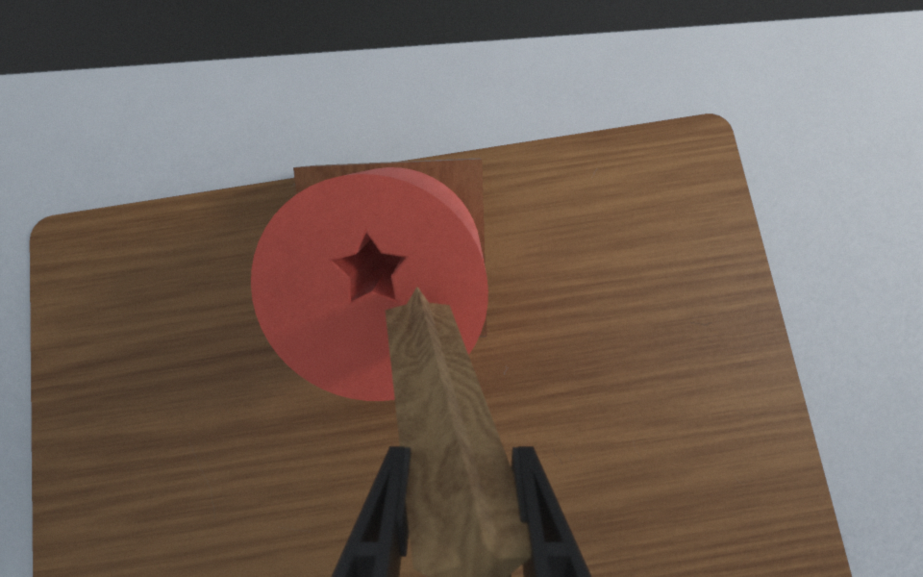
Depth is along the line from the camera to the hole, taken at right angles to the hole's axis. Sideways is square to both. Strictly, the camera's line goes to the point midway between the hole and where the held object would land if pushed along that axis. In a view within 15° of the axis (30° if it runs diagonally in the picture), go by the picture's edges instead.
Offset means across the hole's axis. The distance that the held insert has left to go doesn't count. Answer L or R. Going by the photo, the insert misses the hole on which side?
R

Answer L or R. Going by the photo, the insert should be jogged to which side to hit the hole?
L

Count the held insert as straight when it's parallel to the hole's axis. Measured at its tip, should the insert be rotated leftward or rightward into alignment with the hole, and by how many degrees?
Rightward, 14°

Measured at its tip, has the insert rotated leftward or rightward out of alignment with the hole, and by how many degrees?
Leftward, 14°

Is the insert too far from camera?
Yes

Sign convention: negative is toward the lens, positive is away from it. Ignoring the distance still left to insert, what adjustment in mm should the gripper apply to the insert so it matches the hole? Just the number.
-5.7

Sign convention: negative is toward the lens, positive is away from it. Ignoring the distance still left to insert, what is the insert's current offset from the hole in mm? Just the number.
5.7

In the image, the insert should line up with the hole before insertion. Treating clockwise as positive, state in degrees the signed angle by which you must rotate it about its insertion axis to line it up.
-2°

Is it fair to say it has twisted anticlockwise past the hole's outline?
No

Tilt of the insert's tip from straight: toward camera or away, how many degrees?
Toward, 3°

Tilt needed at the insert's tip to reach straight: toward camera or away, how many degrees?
Away, 3°

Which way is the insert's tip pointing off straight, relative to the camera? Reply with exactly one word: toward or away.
toward
